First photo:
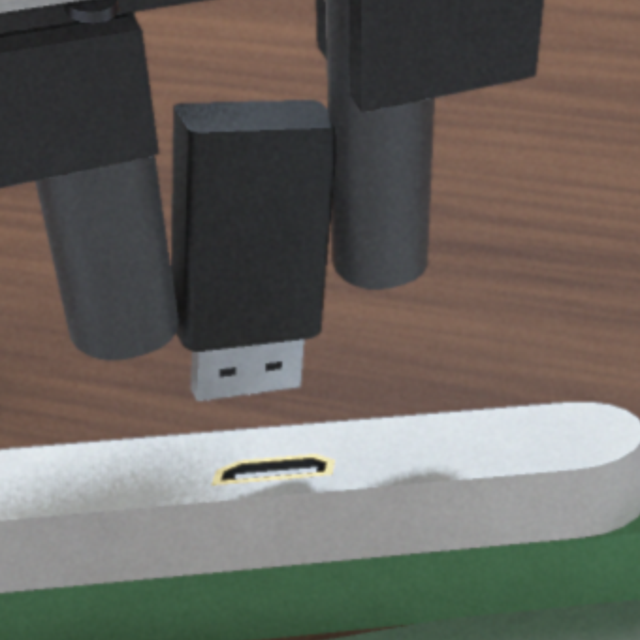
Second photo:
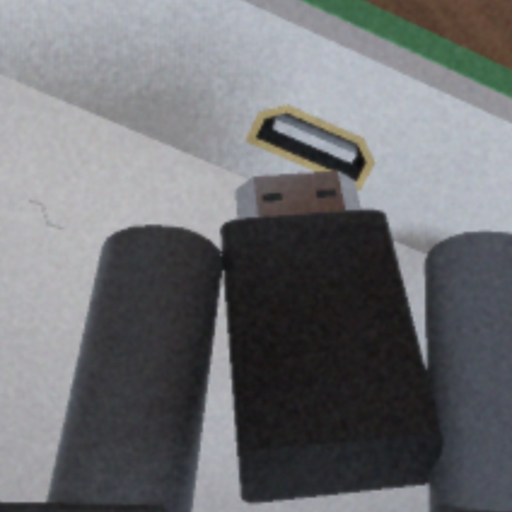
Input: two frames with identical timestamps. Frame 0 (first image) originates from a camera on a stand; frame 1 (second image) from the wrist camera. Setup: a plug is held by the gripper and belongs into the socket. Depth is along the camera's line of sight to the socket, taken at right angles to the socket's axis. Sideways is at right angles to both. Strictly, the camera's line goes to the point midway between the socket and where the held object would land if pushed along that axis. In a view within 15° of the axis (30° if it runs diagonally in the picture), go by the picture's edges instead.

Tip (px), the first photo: (244, 385)
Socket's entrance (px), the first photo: (275, 468)
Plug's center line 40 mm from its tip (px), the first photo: (257, 116)
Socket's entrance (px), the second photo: (314, 144)
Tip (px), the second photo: (295, 187)
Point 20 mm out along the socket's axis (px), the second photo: (310, 213)
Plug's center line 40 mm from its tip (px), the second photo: (341, 468)
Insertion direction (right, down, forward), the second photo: [-0.02, -0.43, 0.90]
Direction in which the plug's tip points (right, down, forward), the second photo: [-0.15, -0.63, 0.76]
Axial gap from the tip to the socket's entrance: 13.4 mm
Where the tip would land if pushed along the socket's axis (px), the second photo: (299, 142)
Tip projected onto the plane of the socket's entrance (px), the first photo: (261, 471)

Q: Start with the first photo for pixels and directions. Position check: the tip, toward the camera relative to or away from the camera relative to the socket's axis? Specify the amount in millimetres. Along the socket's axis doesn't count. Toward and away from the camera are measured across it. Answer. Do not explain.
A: Toward, 0.3 mm

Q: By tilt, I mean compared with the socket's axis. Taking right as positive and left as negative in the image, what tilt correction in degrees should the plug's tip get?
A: 11°

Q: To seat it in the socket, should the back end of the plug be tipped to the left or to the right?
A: left

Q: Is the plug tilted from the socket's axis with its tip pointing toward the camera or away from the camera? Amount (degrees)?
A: Away, 12°

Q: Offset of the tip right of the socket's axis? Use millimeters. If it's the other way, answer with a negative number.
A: -1.9

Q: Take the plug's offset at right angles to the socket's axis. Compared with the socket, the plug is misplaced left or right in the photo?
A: Left

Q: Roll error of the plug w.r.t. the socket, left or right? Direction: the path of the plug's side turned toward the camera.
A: Right

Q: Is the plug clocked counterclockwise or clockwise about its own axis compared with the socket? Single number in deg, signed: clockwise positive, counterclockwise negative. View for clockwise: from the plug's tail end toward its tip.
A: -25
